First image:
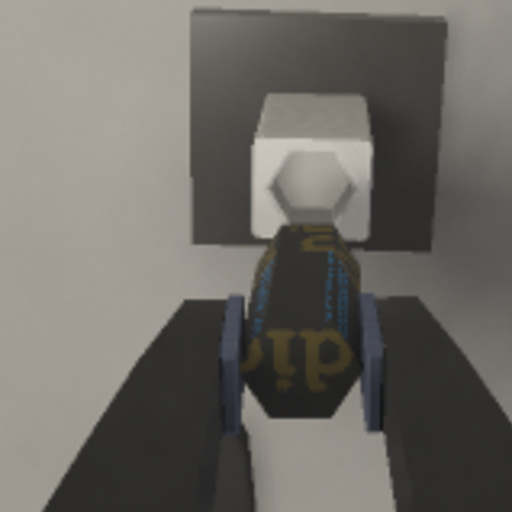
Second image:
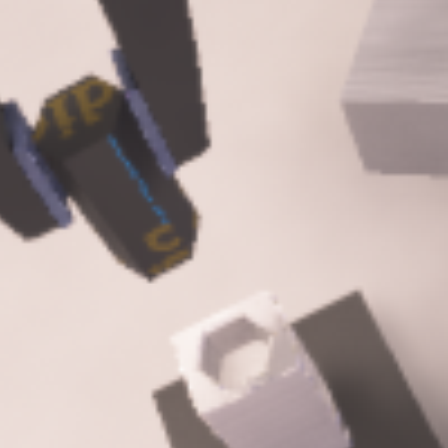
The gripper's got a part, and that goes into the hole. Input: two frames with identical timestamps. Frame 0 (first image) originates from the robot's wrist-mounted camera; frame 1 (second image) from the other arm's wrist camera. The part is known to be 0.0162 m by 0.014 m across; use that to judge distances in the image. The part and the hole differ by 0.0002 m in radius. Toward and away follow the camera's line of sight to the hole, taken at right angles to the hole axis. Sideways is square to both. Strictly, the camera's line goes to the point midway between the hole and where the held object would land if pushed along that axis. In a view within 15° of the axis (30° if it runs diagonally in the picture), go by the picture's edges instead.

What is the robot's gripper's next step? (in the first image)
Roll the part 2° clockwise, as seen from its rear end. Then guide it straight in.
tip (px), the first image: (308, 265)
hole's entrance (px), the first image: (311, 190)
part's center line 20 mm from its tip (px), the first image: (303, 324)
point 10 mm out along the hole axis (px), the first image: (311, 207)
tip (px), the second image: (159, 239)
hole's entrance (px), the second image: (233, 350)
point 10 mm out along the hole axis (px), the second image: (215, 324)
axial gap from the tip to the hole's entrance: 38 mm
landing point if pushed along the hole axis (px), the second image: (234, 349)
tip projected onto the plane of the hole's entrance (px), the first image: (312, 190)
